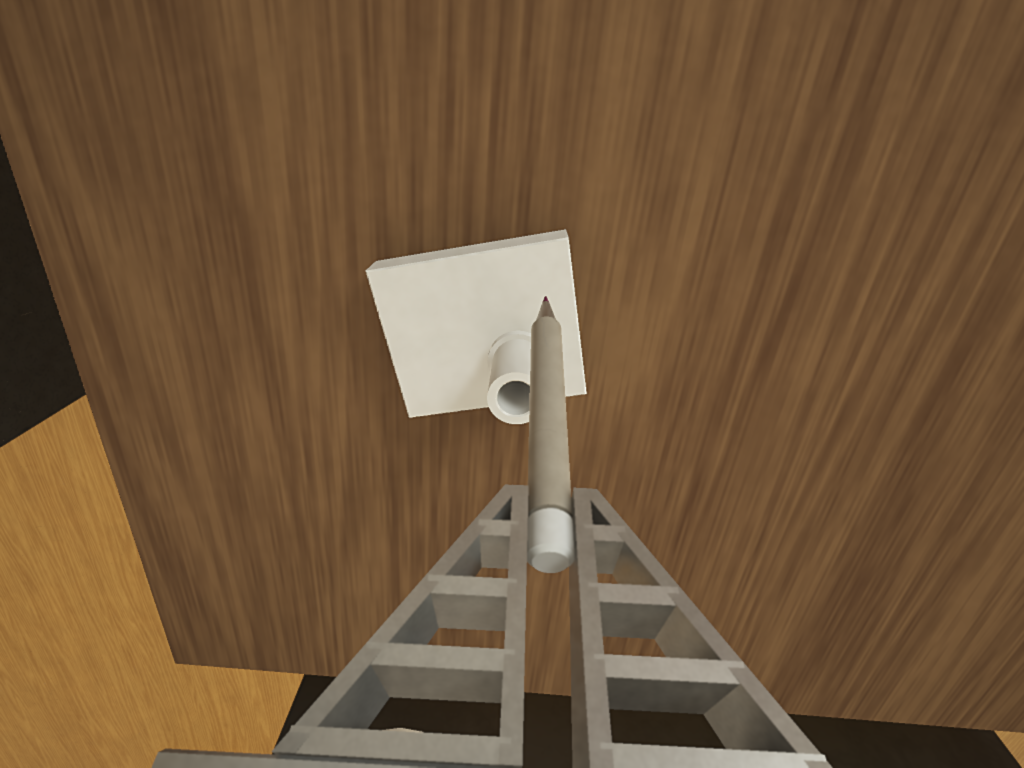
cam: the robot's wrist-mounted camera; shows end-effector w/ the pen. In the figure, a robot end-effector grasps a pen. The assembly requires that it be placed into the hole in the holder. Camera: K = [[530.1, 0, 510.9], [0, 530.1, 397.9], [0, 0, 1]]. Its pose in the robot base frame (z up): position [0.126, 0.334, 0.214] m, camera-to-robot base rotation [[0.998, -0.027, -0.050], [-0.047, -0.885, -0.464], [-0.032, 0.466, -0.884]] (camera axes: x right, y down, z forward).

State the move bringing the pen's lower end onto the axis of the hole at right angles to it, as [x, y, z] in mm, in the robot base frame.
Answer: [-10.7, -37.1, 0.0]
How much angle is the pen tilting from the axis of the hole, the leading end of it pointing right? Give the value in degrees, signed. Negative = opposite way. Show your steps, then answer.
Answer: Leading end at [545, 297]
50 mm back along its center line: [547, 402]
If it were straight, that would be at [551, 363]
The difference has a component of 2.9 px left
At about 4.38 px/mm, that's 2.9 / 4.38 = 0.7 mm
Its tail end leans asin(0.7 / 50) = 1° that way, so its leading end points right
Final answer: 1
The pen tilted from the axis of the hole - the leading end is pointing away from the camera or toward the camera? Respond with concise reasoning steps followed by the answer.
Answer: Leading end at [545, 297]
50 mm back along its center line: [547, 402]
If it were straight, that would be at [551, 363]
The difference has a component of 40.8 px away from the camera
At about 3.93 px/mm, that's 40.8 / 3.93 = 10.4 mm
Its tail end leans asin(10.4 / 50) = 12° that way, so its leading end points toward the camera
Final answer: toward
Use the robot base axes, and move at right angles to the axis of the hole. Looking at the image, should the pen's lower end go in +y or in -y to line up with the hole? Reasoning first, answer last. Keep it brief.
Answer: Move right ≈ -9.5 mm, along [1.00, -0.03, 0.00]
Move away from the camera ≈ 37.5 mm, along [-0.03, -1.00, 0.00]
y: -9.5 × -0.03 + 37.5 × -1.0 = -37.2 mm
Final answer: -y
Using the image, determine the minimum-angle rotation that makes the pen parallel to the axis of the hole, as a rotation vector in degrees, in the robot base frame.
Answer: [-12, 1, 0]
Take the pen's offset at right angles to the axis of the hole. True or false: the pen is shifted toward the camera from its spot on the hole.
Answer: True
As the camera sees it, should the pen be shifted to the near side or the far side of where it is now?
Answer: the far side
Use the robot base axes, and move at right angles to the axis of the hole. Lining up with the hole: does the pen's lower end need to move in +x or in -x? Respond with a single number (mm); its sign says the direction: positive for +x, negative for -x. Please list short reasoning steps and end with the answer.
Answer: Move right ≈ -9.5 mm, along [1.00, -0.03, 0.00]
Move away from the camera ≈ 37.5 mm, along [-0.03, -1.00, 0.00]
x: -9.5 × 1.0 + 37.5 × -0.03 = -10.6 mm
Final answer: -10.6
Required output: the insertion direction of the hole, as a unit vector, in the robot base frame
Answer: [0.00, 0.00, -1.00]
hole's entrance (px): [516, 398]
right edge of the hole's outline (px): [535, 398]
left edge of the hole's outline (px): [496, 398]
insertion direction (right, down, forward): [0.03, -0.47, 0.88]
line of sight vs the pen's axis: 29°
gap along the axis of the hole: 4.1 mm
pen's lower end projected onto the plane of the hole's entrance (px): [545, 293]
